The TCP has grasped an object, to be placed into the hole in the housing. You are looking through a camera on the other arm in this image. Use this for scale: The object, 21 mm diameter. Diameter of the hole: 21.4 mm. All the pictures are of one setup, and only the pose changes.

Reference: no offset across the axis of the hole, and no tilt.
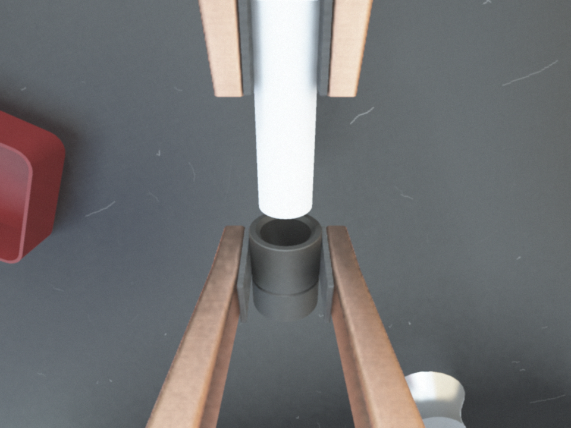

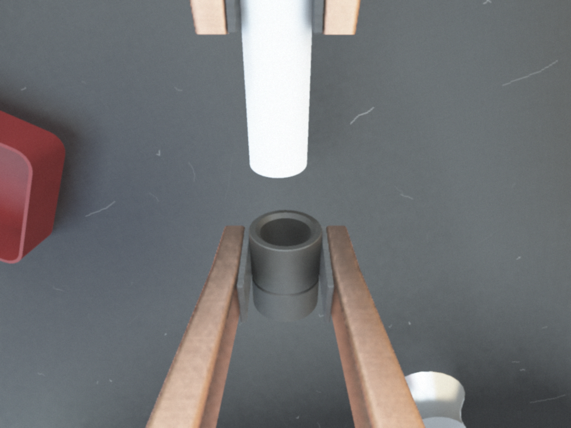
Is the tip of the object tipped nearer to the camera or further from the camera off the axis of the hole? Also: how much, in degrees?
further, 5.0 degrees
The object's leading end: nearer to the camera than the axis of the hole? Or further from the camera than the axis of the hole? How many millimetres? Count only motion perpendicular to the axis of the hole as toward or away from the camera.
nearer, 0.3 mm

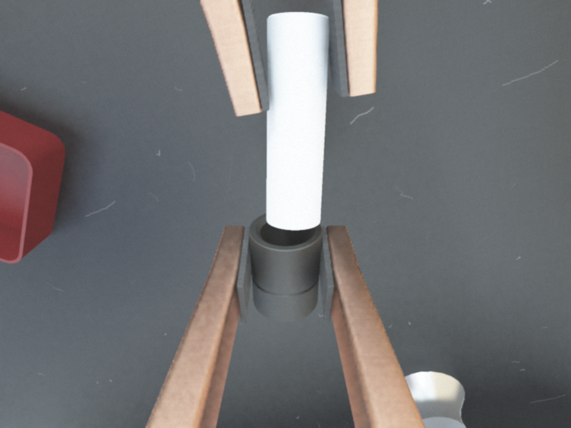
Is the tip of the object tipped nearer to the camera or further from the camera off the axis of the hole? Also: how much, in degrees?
nearer, 12.9 degrees
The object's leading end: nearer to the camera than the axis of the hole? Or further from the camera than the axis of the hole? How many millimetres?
nearer, 4.3 mm

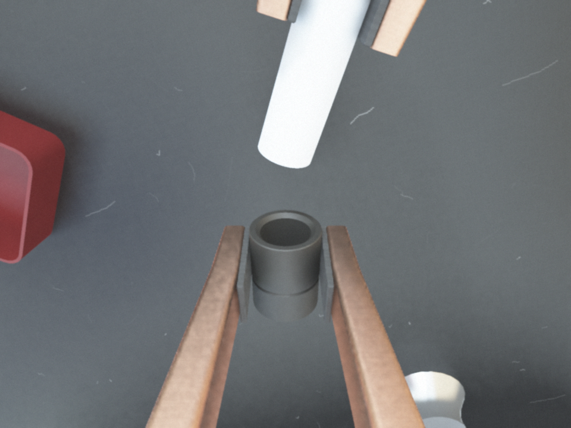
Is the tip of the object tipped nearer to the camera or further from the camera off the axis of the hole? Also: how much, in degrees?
further, 3.9 degrees
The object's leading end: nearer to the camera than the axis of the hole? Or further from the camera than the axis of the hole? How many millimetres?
further, 5.6 mm
